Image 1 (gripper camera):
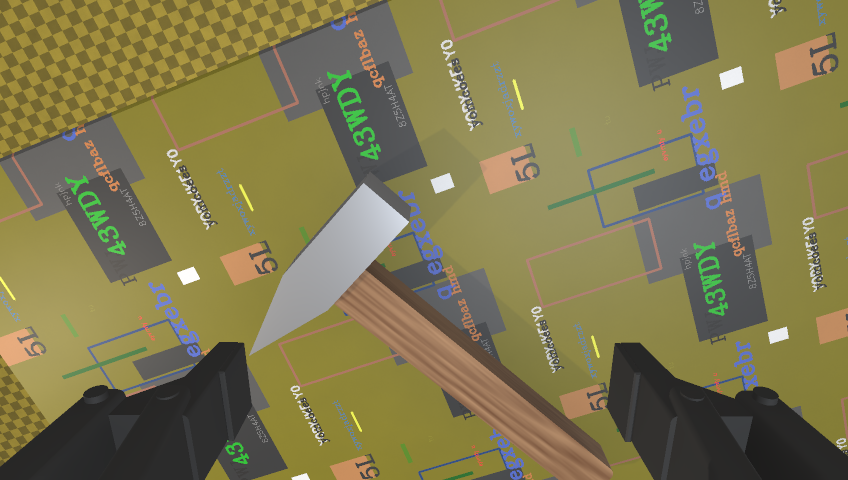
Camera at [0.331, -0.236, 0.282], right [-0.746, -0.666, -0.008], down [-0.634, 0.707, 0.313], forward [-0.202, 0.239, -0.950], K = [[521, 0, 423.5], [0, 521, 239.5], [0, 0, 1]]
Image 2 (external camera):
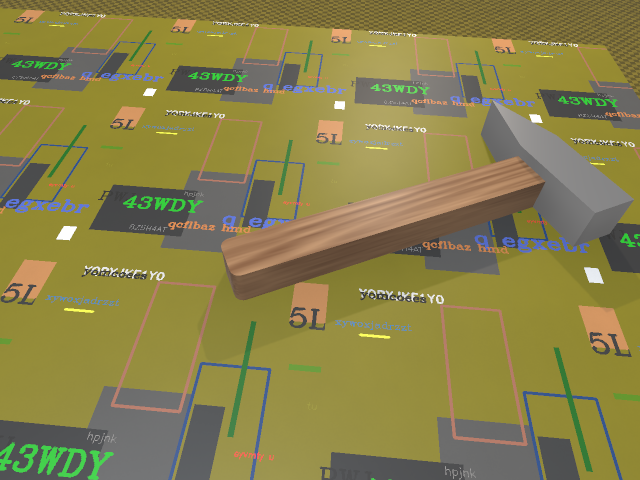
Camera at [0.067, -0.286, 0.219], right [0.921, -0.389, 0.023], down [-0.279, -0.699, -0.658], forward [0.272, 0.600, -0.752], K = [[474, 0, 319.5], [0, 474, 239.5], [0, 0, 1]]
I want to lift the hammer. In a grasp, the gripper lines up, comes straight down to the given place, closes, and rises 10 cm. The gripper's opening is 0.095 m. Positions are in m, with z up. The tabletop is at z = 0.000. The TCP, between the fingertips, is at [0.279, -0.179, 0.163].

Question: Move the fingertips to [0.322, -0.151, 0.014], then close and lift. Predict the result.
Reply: It swings in the fingers, since they grip too far from its center of mass.

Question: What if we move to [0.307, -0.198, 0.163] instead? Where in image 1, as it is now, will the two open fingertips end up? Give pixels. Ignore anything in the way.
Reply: [204, 258] and [594, 258]

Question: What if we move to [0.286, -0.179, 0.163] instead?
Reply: [228, 360] and [593, 360]

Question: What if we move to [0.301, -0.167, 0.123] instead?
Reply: [216, 292] and [500, 292]
